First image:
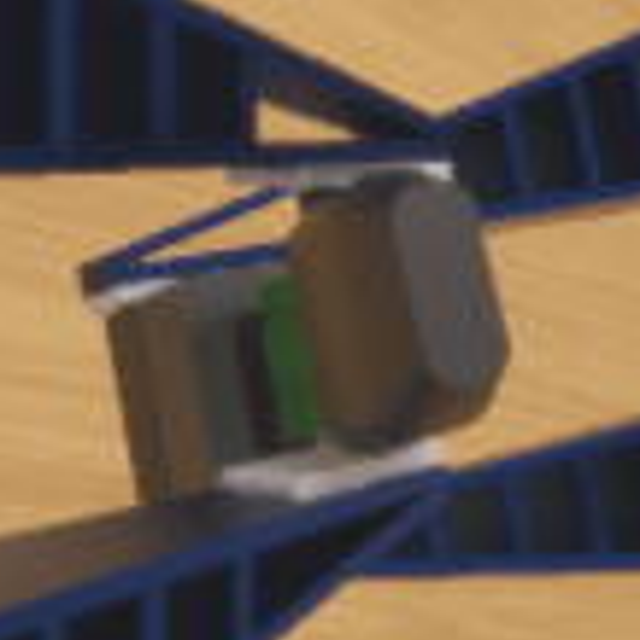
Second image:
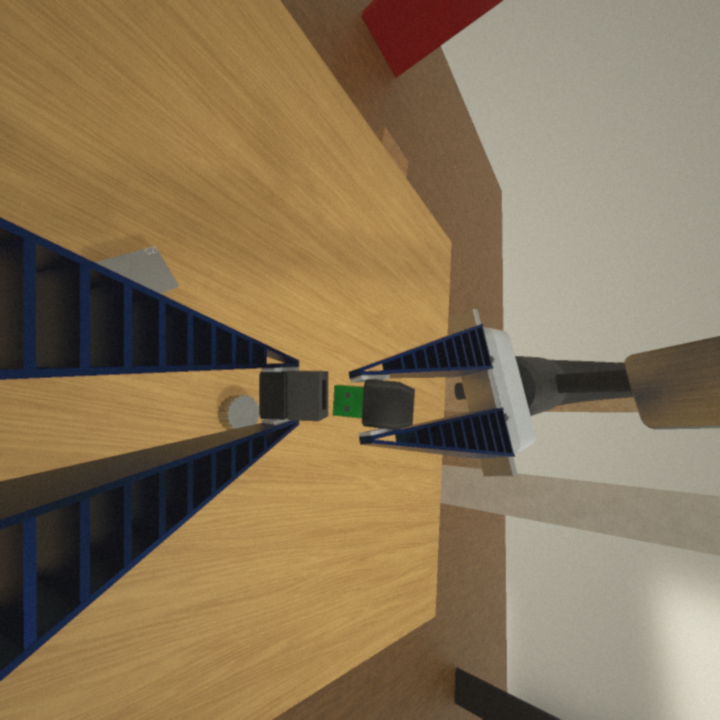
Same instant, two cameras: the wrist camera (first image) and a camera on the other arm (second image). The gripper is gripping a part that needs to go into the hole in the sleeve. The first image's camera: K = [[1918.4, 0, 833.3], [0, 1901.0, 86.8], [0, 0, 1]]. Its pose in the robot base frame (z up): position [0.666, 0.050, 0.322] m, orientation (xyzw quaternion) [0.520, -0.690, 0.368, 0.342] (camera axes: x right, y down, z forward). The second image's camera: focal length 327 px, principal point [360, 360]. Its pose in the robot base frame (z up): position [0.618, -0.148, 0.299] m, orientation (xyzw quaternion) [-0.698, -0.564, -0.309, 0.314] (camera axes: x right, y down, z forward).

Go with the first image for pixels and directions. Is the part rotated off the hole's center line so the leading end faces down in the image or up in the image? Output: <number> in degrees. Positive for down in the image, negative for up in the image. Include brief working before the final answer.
Leading end at [303, 356]
30 mm back along its center line: [446, 285]
If it were straight, that would be at [452, 312]
The difference has a component of 27.9 px up in the image
At about 15.42 px/mm, that's 27.9 / 15.42 = 1.8 mm
Its rear end leans asin(1.8 / 30) = 3° that way, so its leading end points down in the image
Final answer: 3
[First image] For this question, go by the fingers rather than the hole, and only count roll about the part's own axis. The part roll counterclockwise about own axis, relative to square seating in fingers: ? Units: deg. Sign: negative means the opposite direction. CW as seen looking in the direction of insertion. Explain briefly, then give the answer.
Across its leading end, its midline runs from [285, 282] to [321, 432]
Square in the fingers, that would run from [298, 280] to [308, 434]
So it's rolled about 9° counterclockwise
Final answer: 9
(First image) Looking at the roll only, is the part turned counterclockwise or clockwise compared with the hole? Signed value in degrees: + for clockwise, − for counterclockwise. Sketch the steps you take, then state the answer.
Across its leading end, its midline runs from [285, 282] to [321, 432]
Matched to the hole, that would run from [286, 281] to [320, 432]
So it's rolled about 1° counterclockwise
Final answer: -1
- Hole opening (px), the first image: [273, 385]
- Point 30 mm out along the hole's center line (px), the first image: [413, 348]
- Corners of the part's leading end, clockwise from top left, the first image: [257, 287], [313, 276], [349, 425], [292, 439]
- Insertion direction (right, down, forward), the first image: [-0.54, 0.21, 0.81]
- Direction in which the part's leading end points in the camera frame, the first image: [-0.53, 0.27, 0.80]
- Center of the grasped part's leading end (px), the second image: [334, 399]
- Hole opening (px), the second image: [323, 395]
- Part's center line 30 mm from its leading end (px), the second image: [411, 406]
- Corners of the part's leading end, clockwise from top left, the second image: [333, 385], [337, 384], [335, 413], [332, 415]
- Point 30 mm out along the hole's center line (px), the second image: [398, 397]
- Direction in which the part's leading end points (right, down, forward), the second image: [-0.97, -0.06, 0.22]
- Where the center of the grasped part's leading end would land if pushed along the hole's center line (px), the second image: [322, 399]
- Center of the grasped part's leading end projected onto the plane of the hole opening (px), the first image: [283, 362]
